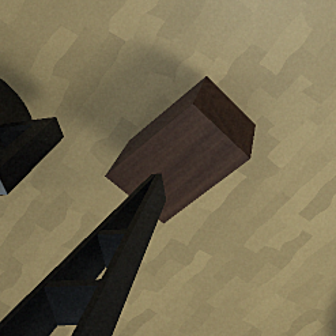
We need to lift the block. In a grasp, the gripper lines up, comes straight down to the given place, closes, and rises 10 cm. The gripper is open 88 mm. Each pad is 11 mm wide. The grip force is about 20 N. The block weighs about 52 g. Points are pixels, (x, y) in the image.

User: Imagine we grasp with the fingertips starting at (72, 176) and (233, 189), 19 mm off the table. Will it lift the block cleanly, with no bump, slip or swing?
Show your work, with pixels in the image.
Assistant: Way in: clear.
The fingers overlap it by 16 mm from their tips.
They meet a corner or a slope.
That's too steep for friction to hold.
Answer: No.
